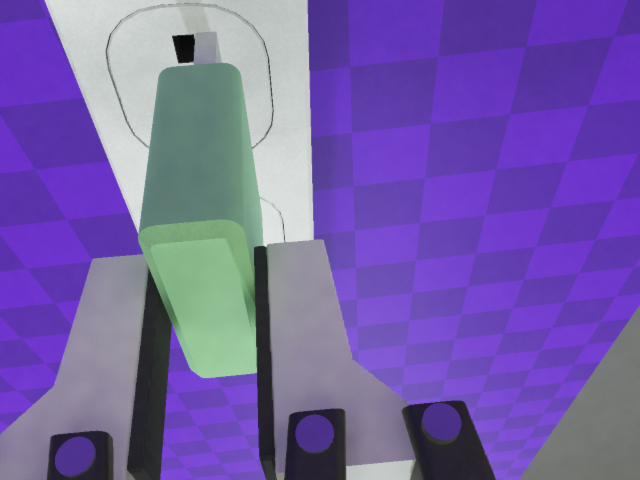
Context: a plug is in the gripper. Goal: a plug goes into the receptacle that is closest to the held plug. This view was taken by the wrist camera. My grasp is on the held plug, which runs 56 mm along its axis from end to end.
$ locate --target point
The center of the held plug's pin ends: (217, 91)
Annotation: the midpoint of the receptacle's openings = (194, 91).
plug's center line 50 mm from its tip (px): (213, 284)
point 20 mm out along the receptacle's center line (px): (192, 154)
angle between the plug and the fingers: 1 degree
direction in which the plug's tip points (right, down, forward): [-0.09, -0.76, 0.64]
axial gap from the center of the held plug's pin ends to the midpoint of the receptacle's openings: 6.8 mm
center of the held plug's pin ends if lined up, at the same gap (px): (194, 111)
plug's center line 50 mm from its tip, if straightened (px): (216, 291)
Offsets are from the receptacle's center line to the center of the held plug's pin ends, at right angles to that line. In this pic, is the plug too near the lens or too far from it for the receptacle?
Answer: Too near
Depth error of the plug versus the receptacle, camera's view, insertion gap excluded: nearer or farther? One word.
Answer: nearer
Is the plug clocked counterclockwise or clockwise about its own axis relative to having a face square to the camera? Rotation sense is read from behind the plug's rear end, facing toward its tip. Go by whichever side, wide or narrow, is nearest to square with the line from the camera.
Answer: counterclockwise
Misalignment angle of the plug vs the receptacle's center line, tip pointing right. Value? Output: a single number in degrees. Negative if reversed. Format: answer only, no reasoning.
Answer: 0
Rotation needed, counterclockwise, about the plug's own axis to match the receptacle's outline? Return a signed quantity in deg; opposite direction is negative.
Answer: -1
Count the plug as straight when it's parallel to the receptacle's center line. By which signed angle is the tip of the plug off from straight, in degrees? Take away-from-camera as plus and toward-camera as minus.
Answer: +2°
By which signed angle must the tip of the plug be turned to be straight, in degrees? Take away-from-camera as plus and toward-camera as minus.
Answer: -2°
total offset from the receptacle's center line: 7.6 mm
